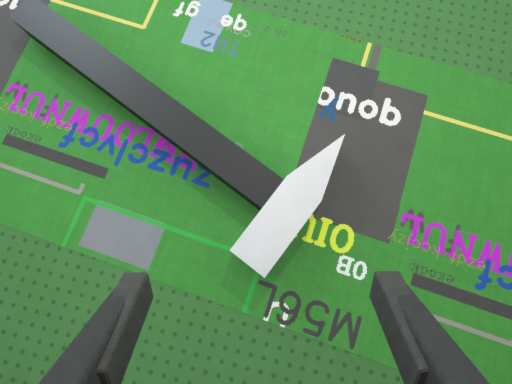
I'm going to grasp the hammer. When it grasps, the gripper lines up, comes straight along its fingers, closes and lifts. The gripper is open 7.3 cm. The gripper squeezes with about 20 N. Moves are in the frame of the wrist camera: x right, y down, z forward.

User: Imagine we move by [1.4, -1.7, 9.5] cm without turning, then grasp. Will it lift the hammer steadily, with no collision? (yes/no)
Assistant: no

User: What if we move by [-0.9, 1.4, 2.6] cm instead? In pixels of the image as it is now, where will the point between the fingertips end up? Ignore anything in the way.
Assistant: [238, 299]
